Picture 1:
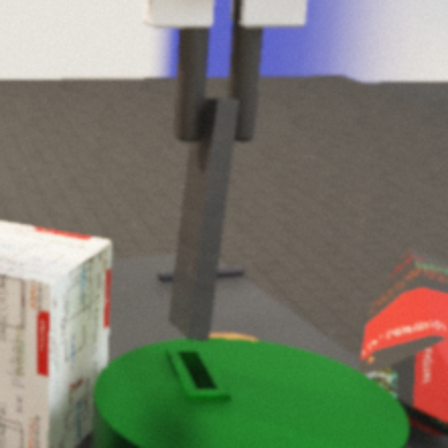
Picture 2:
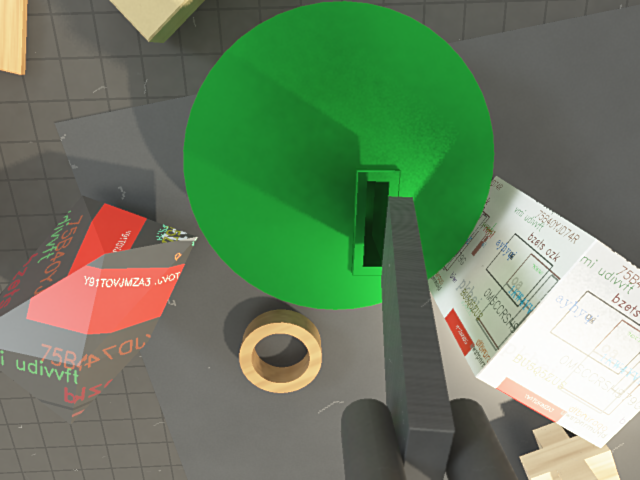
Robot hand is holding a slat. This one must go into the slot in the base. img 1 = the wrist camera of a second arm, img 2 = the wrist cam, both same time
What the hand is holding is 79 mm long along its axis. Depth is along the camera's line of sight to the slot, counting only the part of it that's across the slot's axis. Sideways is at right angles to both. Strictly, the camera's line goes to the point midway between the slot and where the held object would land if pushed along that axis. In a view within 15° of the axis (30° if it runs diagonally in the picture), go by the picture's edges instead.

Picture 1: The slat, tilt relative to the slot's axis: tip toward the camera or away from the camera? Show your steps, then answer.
If it were straight, the slat would be seen about 67° from end-on
It's seen about 79° from end-on
Its back end leans 79 - 67 = 12° away from the camera, so its tip points toward the camera
Answer: toward
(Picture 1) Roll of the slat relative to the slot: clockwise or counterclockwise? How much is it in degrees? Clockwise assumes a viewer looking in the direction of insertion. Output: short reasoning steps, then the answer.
Across its tip, its midline runs from (177, 329) to (197, 331)
Matched to the slot, that would run from (177, 329) to (197, 331)
So it's rolled about 0°
Answer: 0 degrees
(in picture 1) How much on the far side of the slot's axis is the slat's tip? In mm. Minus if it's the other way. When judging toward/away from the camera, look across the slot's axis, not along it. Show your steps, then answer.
Picture 1: tip at (187, 330), slot at (196, 369)
Picture 2: tip at (395, 240), slot at (375, 225)
Let g be the gap along the axis, d the offset away from picture 1's camera, and s the offset to the right in picture 1
s ≈ -3.9 mm
In picture 1 it looks 12.8 mm out along the axis: 0.9 g + 0.43 d = 12.8
In picture 2 it looks 3.9 mm across the axis (right is positive): -0.63 d - 0.78 s = 3.9
Solving: g = 14.9 mm, d = -1.4 mm
Answer: -1.4
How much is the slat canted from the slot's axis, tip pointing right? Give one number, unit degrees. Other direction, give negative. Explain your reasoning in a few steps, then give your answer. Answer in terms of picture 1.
Tip at (187, 330)
50 mm back along its center line: (205, 185)
If it were straight, that would be at (197, 190)
The difference has a component of 8.1 px right
At about 3.09 px/mm, that's 8.1 / 3.09 = 2.6 mm
Its back end leans asin(2.6 / 50) = 3° that way, so its tip points left
Answer: -3
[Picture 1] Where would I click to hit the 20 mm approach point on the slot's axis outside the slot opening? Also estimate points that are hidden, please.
(200, 316)
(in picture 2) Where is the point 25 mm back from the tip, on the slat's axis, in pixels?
(400, 290)
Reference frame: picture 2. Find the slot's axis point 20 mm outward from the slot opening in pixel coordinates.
(384, 247)
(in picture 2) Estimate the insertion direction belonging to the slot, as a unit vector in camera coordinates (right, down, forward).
[-0.03, -0.35, 0.94]
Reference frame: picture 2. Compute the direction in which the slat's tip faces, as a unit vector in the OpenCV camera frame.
[0.08, -0.52, 0.85]
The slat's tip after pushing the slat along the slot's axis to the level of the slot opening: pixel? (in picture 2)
(388, 224)
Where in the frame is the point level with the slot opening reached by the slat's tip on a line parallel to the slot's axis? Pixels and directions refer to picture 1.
(185, 370)
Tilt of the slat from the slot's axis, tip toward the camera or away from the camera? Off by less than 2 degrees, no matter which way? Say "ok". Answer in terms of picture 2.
toward
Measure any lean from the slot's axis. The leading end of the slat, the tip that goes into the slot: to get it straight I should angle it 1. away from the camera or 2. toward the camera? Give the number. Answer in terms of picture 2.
1
